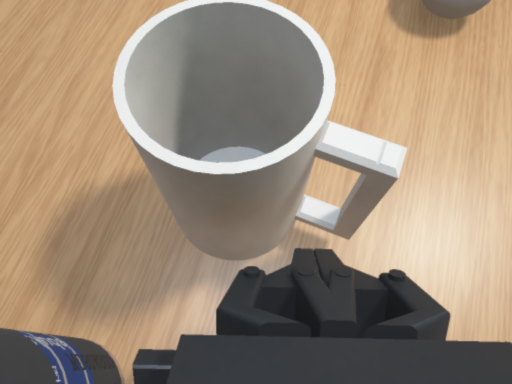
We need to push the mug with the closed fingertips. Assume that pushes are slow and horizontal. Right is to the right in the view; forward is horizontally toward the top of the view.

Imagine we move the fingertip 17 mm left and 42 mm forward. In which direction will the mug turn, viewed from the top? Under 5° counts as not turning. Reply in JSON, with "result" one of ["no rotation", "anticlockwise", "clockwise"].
{"result": "no rotation"}

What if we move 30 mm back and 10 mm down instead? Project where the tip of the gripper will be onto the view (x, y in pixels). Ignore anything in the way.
(312, 377)

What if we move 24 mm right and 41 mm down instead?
(352, 298)

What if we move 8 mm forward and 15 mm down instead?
(304, 265)

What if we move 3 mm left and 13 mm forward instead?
(299, 242)
